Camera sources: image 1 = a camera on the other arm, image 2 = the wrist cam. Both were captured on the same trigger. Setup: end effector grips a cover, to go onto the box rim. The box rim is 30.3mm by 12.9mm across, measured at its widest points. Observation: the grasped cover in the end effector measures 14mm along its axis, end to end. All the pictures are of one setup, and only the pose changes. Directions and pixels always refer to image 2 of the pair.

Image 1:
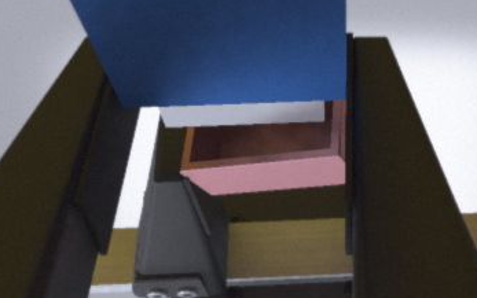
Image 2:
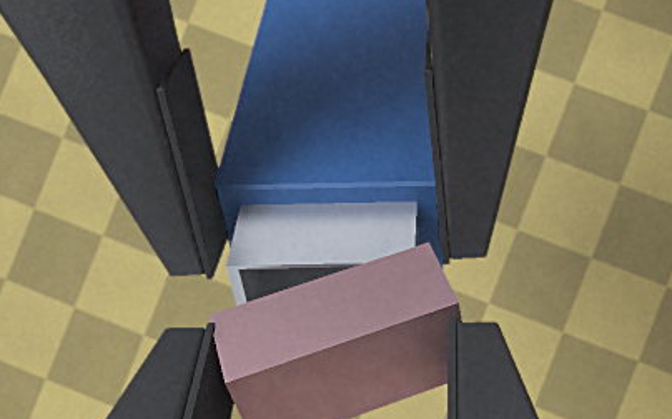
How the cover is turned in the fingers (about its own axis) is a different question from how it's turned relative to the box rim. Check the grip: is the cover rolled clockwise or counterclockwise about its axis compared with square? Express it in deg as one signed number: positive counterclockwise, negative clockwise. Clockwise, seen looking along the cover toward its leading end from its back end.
5
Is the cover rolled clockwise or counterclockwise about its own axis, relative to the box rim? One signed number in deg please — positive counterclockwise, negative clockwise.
5
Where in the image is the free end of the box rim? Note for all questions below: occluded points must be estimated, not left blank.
(324, 292)
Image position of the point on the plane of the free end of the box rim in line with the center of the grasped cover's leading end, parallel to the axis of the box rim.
(336, 279)

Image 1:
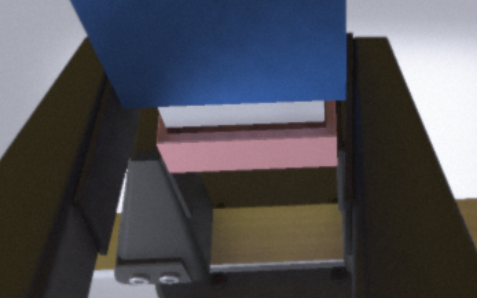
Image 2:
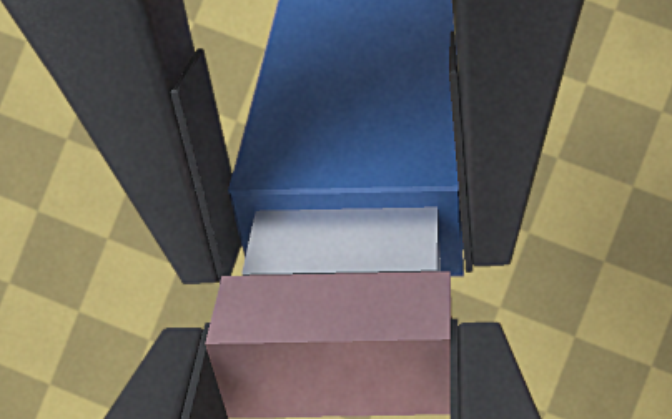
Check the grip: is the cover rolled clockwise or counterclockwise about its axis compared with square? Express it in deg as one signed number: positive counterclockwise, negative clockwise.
0
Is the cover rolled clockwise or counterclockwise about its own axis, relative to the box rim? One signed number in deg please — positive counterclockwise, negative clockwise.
0
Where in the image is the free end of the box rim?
(343, 301)
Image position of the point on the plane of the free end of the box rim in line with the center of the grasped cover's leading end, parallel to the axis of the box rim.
(343, 301)

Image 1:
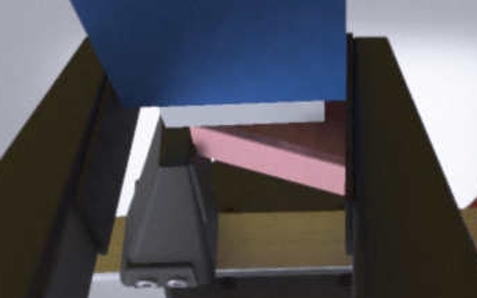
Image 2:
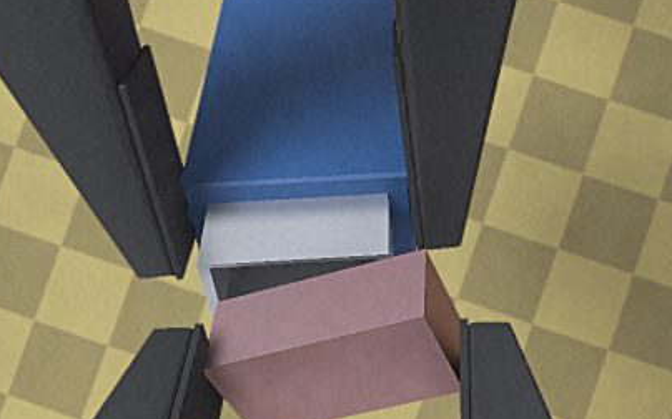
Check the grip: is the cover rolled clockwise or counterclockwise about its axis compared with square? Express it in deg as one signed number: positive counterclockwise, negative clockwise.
18
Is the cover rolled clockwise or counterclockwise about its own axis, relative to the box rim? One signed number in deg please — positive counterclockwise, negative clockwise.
18
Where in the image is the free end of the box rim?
(298, 288)
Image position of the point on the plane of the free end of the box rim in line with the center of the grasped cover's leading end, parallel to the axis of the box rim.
(343, 283)
